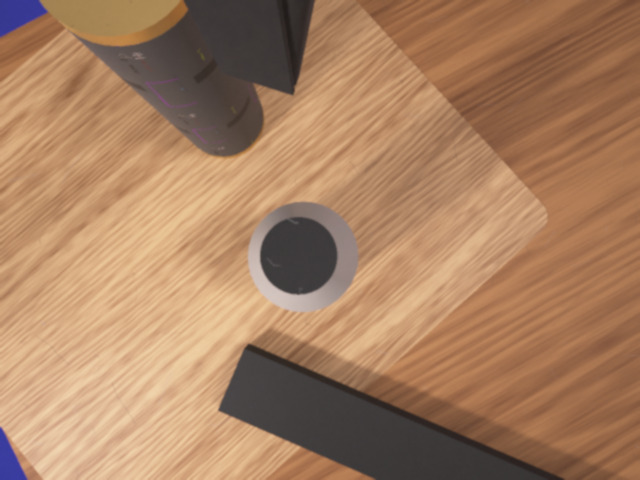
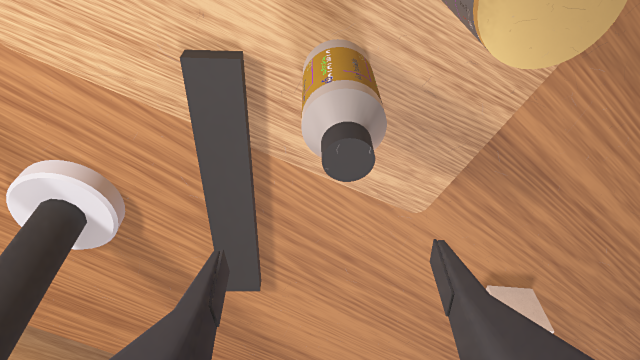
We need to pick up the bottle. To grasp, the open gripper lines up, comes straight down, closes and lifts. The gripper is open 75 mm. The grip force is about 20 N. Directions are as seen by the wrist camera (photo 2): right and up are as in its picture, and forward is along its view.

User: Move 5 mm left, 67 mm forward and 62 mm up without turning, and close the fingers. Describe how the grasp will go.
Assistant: A finger catches its edge, and pushes it aside.

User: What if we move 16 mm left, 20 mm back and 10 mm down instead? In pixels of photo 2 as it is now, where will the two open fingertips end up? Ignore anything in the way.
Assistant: [161, 302] and [396, 291]

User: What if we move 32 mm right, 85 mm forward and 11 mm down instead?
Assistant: [316, 251] and [447, 245]
